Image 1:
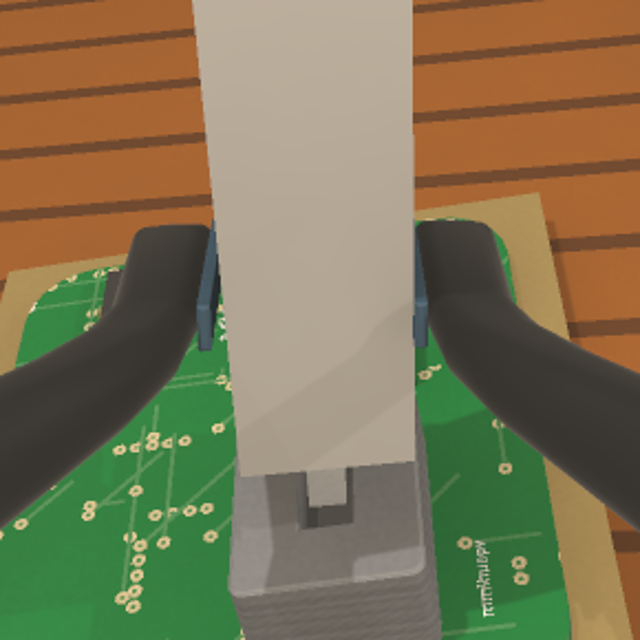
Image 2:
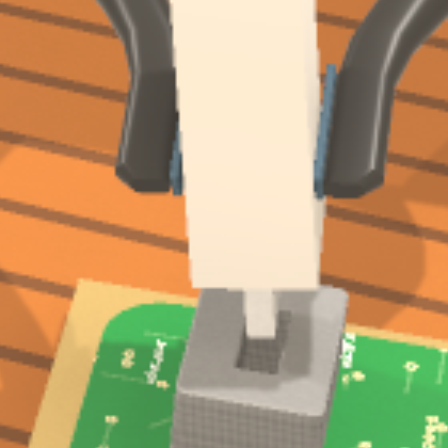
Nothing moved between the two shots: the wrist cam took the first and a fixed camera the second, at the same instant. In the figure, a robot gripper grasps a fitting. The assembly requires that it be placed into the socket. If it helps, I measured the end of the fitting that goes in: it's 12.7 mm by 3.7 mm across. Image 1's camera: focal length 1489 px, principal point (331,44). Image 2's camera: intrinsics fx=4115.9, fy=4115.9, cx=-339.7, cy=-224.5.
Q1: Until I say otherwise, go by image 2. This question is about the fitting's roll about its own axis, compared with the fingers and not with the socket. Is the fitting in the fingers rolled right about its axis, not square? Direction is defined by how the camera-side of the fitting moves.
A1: Yes
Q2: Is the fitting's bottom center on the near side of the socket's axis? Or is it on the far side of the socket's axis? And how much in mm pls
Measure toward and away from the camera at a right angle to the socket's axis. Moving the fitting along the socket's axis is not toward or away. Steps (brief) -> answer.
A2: Image 2: bottom at (264,310), socket at (263,338)
Image 1: bottom at (322,458), socket at (324,469)
Let g be the gap along the axis, d the offset away from image 2's camera, and s the offset to the right in image 2
s ≈ -0.3 mm
In image 2 it looks 3.6 mm out along the axis: 0.8 g + 0.6 d = 3.6
In image 1 it looks 1.1 mm out along the axis: 0.68 g - 0.73 d + 0.09 s = 1.1
Solving: g = 3.3 mm, d = 1.6 mm
=> 1.6 mm to the far side
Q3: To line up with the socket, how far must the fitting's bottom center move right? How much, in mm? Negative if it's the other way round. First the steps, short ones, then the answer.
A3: Bottom at (264,310), socket at (263,338)
Gap along the axis ≈ 3.3 mm
Pushed straight in, it lands at (262,330)
Its miss has a component of 2.4 px left
Scale that way ≈ 7.58 px/mm
Offset = 2.4 / 7.58 = 0.3 mm
=> 0.3
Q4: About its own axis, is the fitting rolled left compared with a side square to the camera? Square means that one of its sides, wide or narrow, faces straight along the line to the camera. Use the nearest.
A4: Yes
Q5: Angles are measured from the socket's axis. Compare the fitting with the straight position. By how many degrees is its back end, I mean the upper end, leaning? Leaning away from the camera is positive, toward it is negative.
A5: +2°
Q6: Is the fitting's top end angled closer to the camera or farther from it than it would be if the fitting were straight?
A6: It's angled farther from the camera.
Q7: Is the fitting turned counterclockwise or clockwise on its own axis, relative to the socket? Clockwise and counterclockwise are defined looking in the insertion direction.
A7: Counterclockwise
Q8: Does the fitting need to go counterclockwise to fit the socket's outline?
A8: No
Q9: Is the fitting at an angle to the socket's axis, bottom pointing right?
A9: Yes
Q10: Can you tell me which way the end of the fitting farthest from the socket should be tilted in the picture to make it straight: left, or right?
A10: Right
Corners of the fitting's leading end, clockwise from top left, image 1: (301,415), (334,412), (345,503), (310,507)
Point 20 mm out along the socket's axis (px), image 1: (287,329)
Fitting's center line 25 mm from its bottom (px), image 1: (312,275)
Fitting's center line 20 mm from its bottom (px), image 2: (256,184)
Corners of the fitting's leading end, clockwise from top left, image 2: (253,285), (280,285), (275,337), (248,336)
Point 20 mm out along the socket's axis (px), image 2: (277,215)
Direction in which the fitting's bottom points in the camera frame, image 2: [0.12, 0.89, 0.44]
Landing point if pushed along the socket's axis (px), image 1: (328,480)
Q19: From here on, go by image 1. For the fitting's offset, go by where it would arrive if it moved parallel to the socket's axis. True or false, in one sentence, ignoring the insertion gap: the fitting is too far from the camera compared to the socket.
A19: False, it is not too far from the camera.
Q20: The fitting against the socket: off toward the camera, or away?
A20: toward the camera
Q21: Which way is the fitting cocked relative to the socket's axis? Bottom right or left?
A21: Left
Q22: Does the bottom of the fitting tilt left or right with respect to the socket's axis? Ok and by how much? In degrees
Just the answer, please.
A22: 8° left
